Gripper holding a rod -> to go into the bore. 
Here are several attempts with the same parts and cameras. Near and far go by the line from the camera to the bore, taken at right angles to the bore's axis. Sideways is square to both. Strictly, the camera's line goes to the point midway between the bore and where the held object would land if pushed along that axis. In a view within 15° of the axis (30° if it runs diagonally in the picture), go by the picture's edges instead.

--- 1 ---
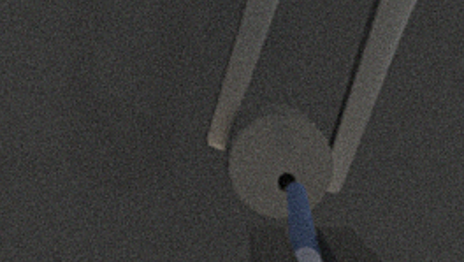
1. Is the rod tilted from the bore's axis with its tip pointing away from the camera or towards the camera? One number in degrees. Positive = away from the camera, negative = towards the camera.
9

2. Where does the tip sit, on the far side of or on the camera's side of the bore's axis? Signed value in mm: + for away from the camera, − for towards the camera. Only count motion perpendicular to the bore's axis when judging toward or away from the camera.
-3.4

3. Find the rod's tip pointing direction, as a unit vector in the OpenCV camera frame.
[0.12, 0.09, 0.99]

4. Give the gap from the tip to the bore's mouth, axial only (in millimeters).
20.7 mm

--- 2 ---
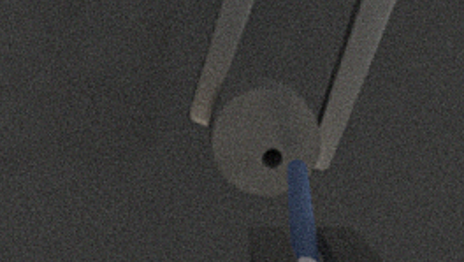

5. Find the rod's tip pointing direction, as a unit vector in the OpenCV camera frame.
[0.12, -0.04, 0.99]

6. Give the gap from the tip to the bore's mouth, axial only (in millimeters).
11.4 mm

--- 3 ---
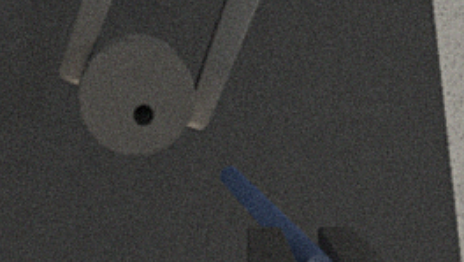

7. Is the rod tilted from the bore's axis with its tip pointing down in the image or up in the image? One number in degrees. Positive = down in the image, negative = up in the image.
0

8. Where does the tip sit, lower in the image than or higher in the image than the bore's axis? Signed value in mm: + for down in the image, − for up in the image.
15.9

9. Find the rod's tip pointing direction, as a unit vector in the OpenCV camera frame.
[-0.21, 0.00, 0.98]

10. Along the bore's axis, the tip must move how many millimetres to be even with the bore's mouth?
Can't tell exactly when looking along the axis: about 1 to 21 mm. A look from the side would settle it.

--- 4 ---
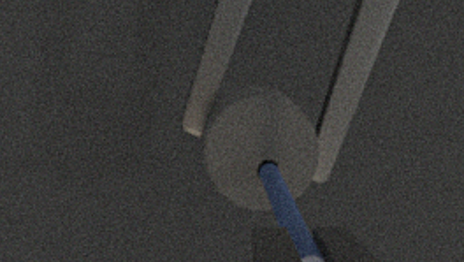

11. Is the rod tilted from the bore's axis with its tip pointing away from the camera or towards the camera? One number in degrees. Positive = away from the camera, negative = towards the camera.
0

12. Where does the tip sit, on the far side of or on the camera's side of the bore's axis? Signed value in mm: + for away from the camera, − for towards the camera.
0.0

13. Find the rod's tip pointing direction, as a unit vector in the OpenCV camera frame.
[-0.01, -0.01, 1.00]

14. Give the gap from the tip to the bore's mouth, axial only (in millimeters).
2.5 mm

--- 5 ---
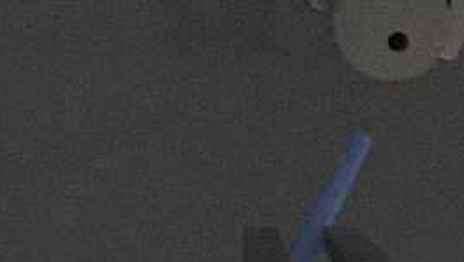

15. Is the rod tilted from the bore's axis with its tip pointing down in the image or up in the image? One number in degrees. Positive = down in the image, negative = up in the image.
-9

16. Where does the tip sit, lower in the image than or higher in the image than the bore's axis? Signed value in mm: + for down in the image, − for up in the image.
24.0

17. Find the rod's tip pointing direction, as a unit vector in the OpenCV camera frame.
[0.43, -0.22, 0.88]

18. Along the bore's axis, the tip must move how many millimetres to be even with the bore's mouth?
Can't tell exactly when looking along the axis: about 10 to 31 mm. A look from the side would settle it.

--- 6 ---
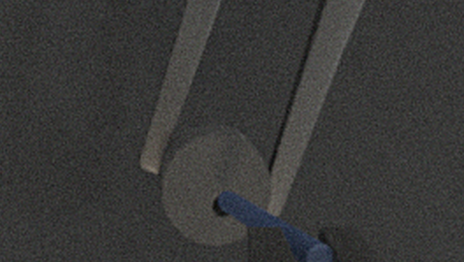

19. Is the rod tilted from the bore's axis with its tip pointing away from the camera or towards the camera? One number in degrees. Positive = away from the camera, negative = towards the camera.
3

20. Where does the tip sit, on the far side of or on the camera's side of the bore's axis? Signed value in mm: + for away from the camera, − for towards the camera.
-4.4

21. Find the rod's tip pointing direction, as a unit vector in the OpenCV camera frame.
[-0.22, 0.13, 0.97]

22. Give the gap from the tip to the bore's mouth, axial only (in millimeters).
10.6 mm

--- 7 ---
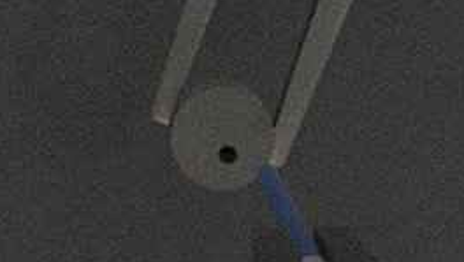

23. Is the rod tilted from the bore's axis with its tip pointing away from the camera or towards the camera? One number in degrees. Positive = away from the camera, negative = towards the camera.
0

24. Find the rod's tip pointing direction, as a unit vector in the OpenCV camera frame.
[-0.03, -0.01, 1.00]

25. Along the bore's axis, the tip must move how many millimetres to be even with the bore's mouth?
Can't tell exactly when looking along the axis: about 19 to 42 mm. A look from the side would settle it.

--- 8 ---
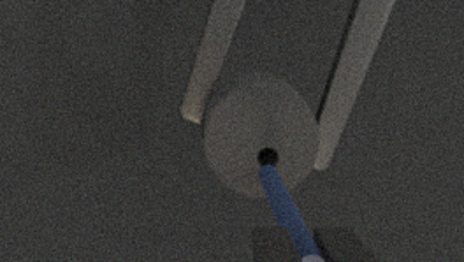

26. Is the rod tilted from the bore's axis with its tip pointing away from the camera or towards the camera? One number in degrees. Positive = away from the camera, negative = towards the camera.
2

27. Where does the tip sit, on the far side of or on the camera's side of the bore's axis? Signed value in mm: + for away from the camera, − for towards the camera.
3.9

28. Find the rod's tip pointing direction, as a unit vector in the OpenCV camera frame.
[-0.02, -0.01, 1.00]

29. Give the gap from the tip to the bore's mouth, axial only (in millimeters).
0.5 mm
